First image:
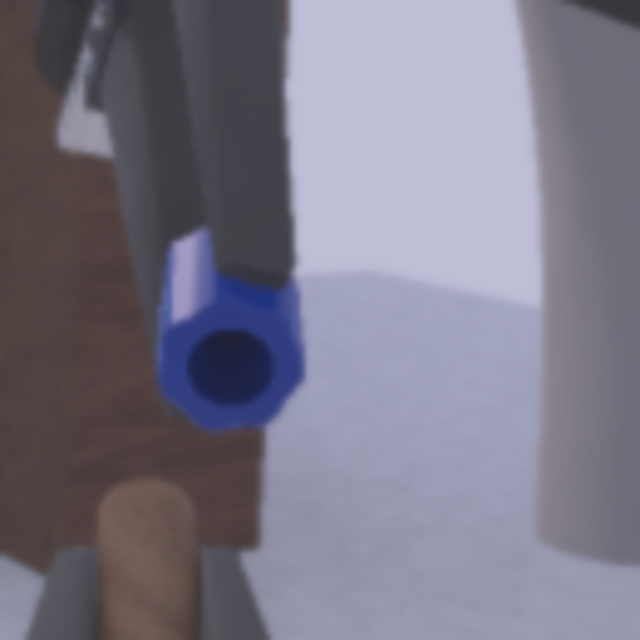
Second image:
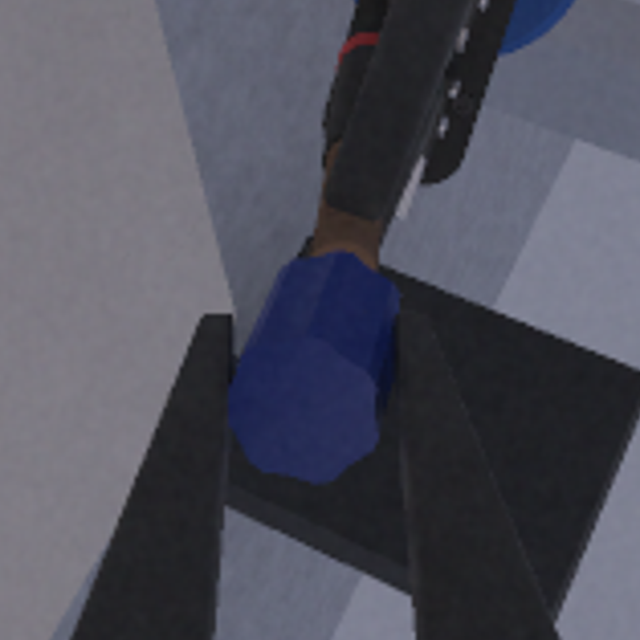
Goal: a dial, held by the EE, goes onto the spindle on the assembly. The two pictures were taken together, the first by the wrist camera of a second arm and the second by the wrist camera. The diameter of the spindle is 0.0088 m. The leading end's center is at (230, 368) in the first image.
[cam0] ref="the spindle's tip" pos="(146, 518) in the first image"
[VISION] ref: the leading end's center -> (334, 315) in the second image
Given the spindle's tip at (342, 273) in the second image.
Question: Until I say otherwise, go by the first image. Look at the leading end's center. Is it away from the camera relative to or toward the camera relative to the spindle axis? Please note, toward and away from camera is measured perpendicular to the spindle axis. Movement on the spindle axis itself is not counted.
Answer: away
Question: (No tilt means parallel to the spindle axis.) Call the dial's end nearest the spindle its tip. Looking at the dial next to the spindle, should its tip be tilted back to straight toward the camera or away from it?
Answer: Its tip should be tilted back away from the camera.
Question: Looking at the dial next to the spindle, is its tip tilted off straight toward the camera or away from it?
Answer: Its tip is tilted off toward the camera.
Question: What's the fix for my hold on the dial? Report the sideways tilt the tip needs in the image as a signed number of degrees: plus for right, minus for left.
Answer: 2°
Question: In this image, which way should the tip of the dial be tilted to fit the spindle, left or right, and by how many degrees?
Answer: Right, 2 degrees
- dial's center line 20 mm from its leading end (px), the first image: (229, 287)
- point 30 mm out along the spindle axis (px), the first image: (144, 342)
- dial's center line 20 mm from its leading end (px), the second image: (303, 403)
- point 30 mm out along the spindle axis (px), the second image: (326, 400)
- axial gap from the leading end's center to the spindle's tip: 28 mm
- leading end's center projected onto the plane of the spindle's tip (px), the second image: (348, 208)
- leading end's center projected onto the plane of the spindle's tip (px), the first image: (244, 532)
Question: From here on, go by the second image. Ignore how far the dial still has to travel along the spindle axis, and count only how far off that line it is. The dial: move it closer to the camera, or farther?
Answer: Farther
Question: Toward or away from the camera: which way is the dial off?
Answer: Toward the camera
